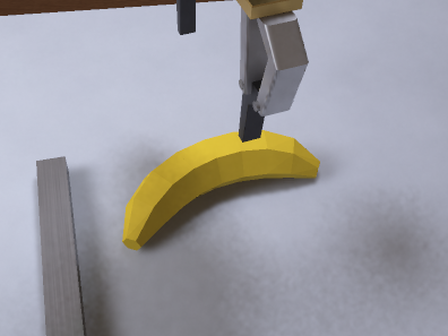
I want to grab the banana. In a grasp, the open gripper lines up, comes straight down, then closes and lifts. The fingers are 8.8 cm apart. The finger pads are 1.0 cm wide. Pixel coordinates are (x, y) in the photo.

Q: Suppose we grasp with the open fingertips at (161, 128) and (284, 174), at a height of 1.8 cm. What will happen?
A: It slips out of the fingers as they lift.
